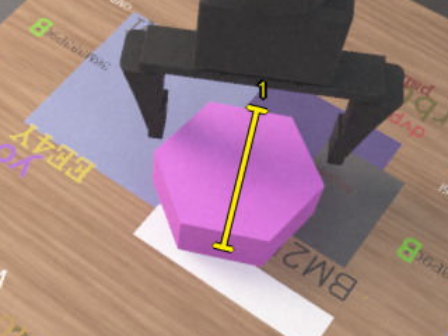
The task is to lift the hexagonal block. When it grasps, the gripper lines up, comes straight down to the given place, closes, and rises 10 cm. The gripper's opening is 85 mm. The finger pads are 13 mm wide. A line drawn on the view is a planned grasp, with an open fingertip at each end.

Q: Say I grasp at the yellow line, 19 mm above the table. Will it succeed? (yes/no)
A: yes
